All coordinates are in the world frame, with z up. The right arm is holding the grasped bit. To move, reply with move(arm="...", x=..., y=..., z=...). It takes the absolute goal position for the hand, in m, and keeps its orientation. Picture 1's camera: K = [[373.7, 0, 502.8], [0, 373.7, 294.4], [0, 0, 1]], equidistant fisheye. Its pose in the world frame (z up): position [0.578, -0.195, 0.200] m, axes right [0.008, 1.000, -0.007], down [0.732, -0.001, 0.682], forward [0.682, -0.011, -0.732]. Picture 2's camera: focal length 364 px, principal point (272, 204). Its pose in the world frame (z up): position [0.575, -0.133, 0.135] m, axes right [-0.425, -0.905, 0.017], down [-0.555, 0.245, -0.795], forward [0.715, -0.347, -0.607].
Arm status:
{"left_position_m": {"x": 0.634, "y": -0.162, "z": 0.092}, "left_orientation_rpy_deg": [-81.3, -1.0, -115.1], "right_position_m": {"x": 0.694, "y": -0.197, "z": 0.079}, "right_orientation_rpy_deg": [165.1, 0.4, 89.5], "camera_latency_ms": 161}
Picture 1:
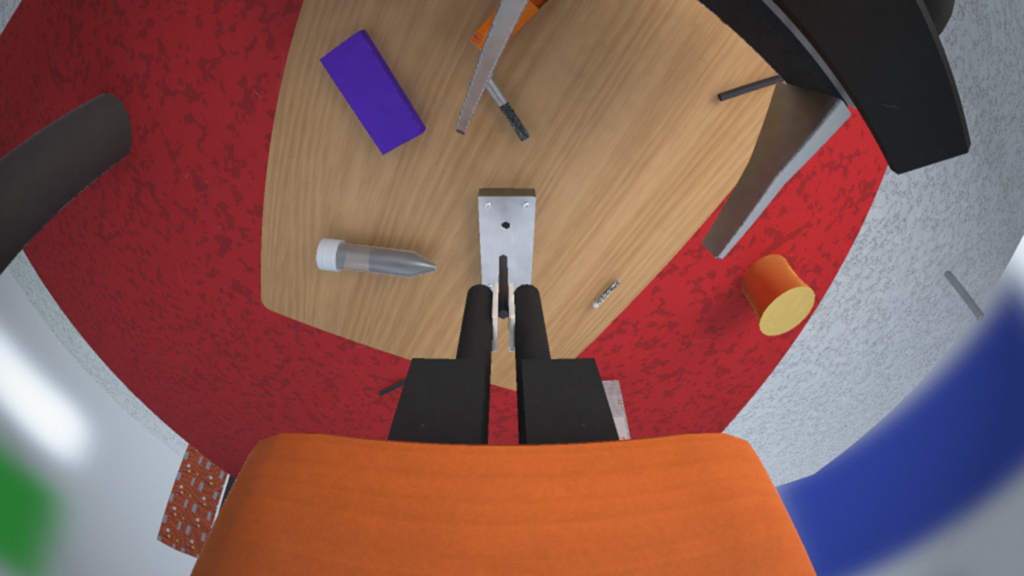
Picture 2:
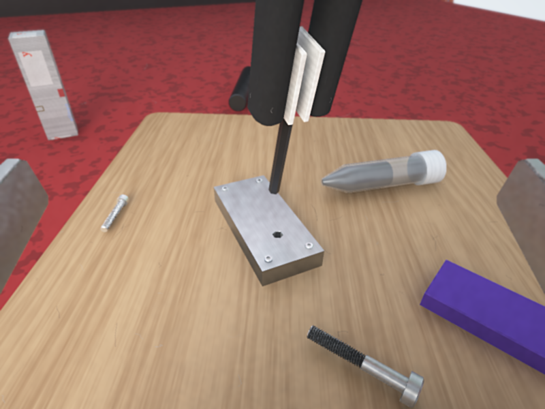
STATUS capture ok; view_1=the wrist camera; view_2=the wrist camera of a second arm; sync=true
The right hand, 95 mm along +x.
move(arm="right", x=0.789, y=-0.197, z=0.079)
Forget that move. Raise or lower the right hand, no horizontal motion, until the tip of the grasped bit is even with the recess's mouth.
move(arm="right", x=0.694, y=-0.197, z=0.058)
